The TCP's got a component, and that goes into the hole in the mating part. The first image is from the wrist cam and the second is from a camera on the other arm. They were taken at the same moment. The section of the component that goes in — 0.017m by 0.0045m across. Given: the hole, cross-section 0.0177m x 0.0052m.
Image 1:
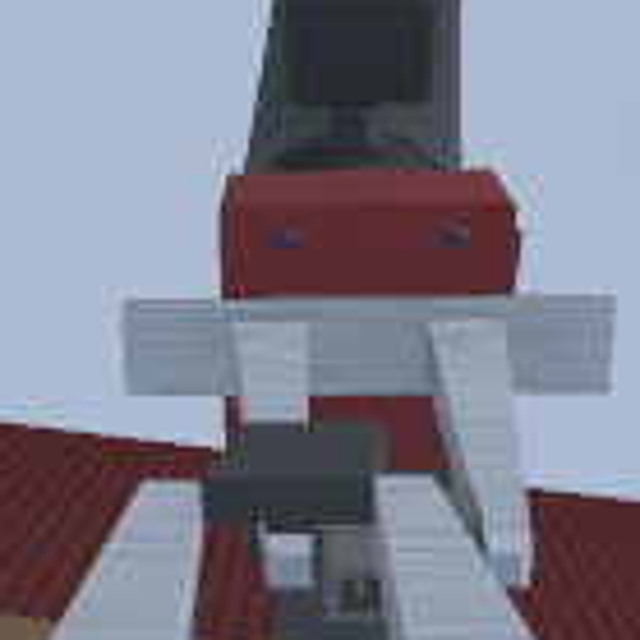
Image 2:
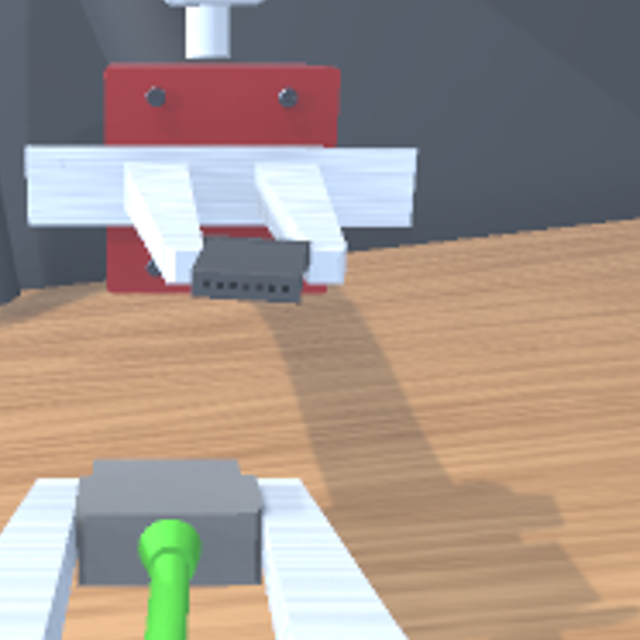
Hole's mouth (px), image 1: [405, 593]
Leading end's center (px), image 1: [315, 438]
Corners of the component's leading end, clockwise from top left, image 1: [245, 419], [385, 420], [386, 456], [247, 455]
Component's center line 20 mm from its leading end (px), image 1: [292, 488]
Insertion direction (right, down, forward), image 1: [0.01, -0.37, 0.93]
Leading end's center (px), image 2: [246, 286]
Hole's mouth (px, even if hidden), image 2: [165, 485]
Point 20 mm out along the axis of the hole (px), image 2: [162, 445]
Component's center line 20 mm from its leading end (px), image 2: [254, 258]
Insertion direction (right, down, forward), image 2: [0.03, 0.32, -0.95]
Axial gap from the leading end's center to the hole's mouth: 12.9 mm
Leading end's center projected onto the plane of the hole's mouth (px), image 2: [254, 301]
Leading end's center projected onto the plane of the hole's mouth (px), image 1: [311, 403]
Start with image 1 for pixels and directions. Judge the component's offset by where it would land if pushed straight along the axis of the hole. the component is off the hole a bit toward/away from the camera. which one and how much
toward, 29.4 mm
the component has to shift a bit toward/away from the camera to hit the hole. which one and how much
away, 29.4 mm
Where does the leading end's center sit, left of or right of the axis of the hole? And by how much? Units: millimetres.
Left, 8.0 mm
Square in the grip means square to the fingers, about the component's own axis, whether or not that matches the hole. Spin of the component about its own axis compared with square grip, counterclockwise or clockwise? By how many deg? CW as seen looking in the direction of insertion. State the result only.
Counterclockwise, 1 deg
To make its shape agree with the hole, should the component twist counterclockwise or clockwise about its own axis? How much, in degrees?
Clockwise, 2 deg
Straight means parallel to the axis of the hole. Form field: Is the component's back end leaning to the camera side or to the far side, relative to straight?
The back end leans 6° to the camera side.
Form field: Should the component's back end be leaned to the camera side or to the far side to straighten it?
The back end should be leaned 6° to the far side.
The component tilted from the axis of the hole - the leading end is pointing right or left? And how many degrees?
Right, 9 deg
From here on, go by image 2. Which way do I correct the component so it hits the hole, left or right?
left
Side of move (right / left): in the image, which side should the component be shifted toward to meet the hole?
Left
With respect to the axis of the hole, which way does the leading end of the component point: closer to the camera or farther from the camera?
Farther
